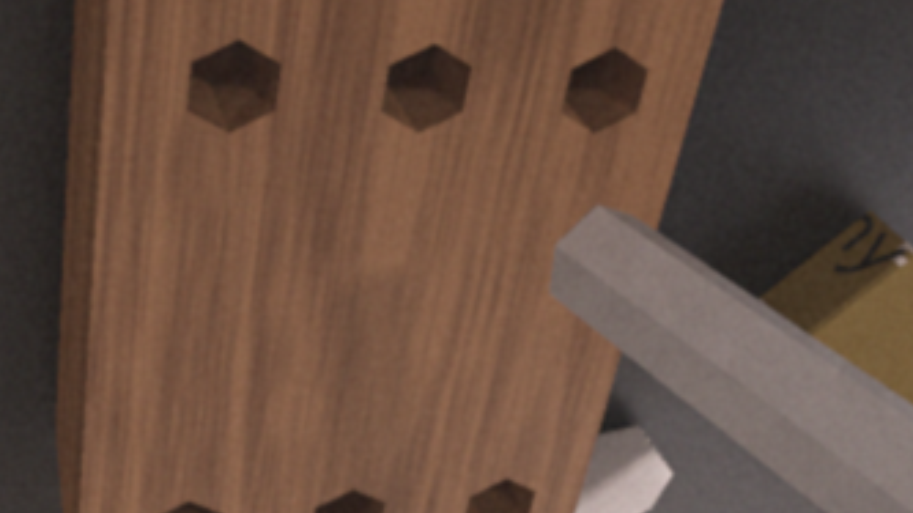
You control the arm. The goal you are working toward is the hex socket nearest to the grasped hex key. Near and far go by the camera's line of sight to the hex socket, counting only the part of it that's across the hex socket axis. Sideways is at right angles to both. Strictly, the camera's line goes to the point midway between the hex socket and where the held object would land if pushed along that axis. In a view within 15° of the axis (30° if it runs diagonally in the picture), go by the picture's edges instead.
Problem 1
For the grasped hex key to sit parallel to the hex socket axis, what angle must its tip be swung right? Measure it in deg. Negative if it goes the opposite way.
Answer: 15
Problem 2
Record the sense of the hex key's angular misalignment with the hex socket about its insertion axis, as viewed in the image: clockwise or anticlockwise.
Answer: anticlockwise
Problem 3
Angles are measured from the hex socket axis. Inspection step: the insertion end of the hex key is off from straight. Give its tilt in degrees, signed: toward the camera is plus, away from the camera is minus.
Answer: 12°
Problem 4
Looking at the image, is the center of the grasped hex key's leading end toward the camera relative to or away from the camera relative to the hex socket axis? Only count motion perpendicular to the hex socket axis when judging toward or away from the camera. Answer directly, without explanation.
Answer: away
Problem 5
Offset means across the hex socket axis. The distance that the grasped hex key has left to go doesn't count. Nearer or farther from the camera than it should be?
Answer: farther
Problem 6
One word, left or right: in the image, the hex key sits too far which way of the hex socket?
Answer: right
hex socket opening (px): (426, 89)
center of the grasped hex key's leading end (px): (586, 250)
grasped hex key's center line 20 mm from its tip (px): (779, 391)
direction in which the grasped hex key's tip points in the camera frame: [-0.53, -0.43, 0.73]
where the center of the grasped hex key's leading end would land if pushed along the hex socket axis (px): (466, 88)
